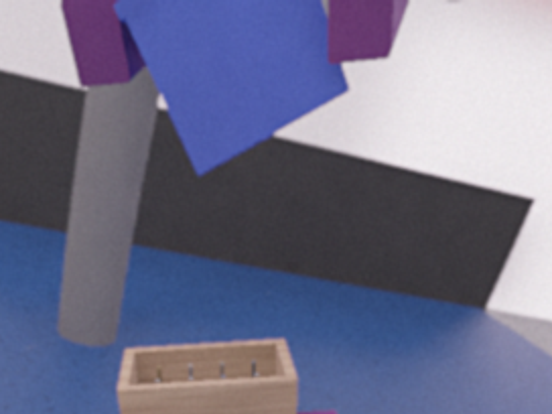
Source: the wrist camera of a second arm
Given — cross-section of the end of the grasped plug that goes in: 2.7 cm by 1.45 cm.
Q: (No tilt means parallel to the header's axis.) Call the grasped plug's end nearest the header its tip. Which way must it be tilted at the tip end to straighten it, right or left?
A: left
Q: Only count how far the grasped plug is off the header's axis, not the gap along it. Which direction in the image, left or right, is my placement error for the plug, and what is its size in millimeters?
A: Right, 12.3 mm
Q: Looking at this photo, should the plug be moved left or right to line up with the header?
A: It should be moved left.
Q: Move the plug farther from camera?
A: No
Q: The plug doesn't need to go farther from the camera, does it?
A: No, it doesn't.
